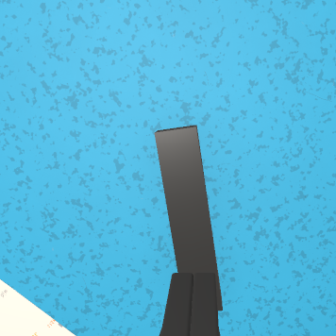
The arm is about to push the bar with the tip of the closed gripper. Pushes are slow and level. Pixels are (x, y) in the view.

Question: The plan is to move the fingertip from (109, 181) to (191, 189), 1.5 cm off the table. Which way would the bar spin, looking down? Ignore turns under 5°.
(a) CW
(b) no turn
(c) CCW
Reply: a
